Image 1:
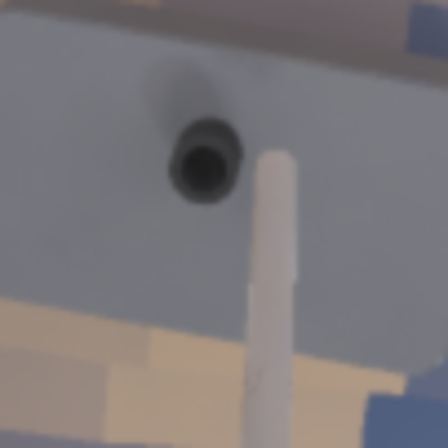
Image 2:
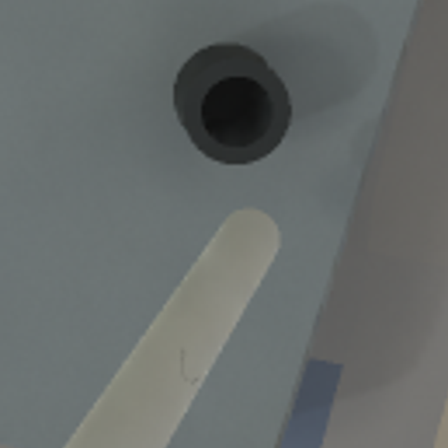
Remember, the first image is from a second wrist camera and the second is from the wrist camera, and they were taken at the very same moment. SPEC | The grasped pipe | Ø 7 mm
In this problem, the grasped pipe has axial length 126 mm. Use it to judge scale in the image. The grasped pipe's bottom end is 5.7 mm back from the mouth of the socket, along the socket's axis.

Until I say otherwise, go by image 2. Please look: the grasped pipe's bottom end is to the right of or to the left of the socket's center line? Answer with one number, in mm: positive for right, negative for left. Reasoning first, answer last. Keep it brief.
Tip at (250, 238), socket at (237, 111)
Gap along the axis ≈ 5.7 mm
Pushed straight in, it lands at (243, 225)
Its miss has a component of 8.0 px right
Scale that way ≈ 8.46 px/mm
Offset = 8.0 / 8.46 = 0.9 mm
So: 0.9
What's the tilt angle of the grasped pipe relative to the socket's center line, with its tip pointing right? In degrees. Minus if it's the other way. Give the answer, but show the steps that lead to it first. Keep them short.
Tip at (250, 238)
50 mm back along its center line: (165, 370)
If it were straight, that would be at (329, 380)
The difference has a component of 160.8 px left
At about 10.82 px/mm, that's 160.8 / 10.82 = 14.9 mm
Its tail end leans asin(14.9 / 50) = 17° that way, so its tip points right
So: 17
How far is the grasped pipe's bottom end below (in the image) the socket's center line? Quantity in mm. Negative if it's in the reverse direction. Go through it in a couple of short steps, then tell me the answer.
Tip at (250, 238), socket at (237, 111)
Gap along the axis ≈ 5.7 mm
Pushed straight in, it lands at (243, 225)
Its miss has a component of 113.7 px toward the bottom of the picture
Scale that way ≈ 8.35 px/mm
Offset = 113.7 / 8.35 = 13.6 mm
So: 13.6
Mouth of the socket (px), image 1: (203, 169)
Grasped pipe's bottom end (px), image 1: (276, 166)
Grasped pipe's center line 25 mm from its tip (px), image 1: (272, 260)
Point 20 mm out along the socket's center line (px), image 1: (191, 207)
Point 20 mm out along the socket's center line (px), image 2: (263, 148)
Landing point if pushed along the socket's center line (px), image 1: (277, 156)
